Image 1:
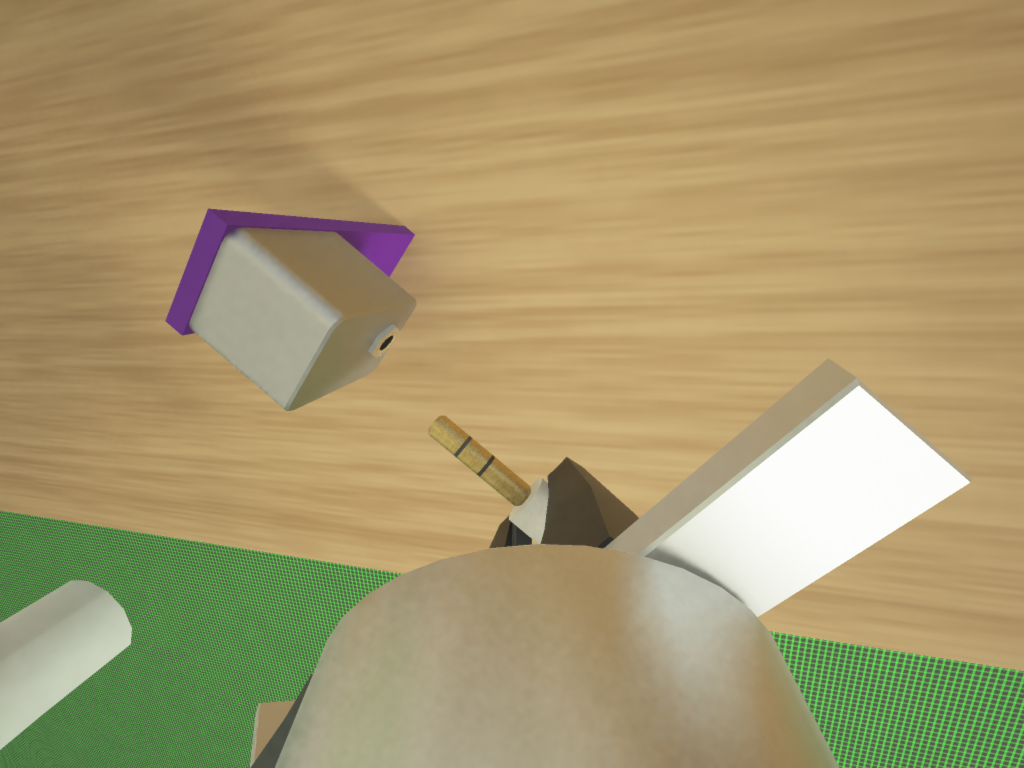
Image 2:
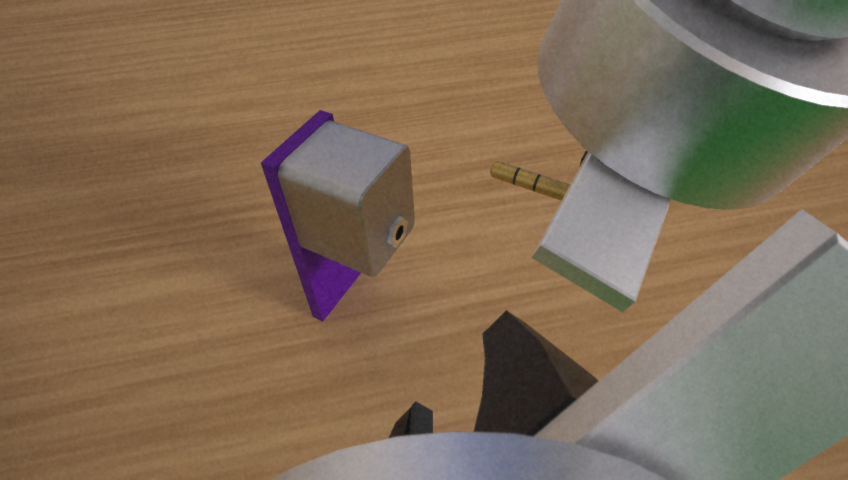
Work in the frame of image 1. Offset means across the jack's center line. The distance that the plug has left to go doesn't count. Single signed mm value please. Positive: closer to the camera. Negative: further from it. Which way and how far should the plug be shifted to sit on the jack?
-40.0
